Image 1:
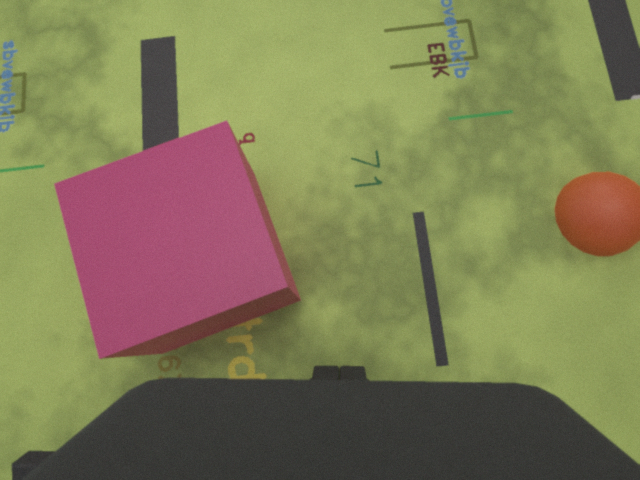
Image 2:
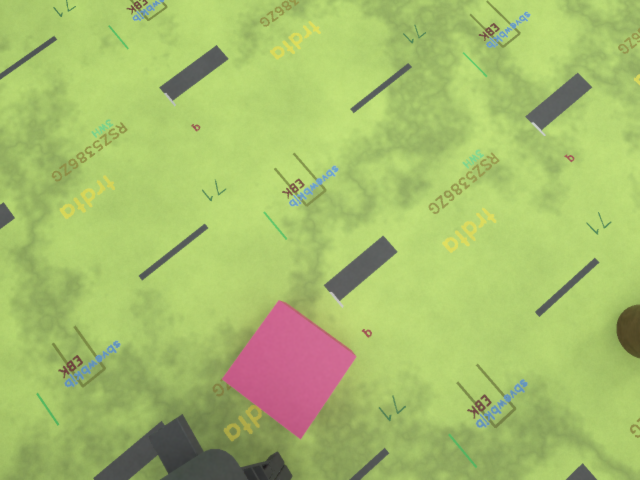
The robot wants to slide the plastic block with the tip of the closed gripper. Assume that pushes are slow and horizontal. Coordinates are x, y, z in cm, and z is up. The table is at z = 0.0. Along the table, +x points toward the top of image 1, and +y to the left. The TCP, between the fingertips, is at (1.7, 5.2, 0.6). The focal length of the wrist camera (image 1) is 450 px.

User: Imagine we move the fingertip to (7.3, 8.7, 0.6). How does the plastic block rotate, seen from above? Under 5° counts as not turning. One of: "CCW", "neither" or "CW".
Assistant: CCW
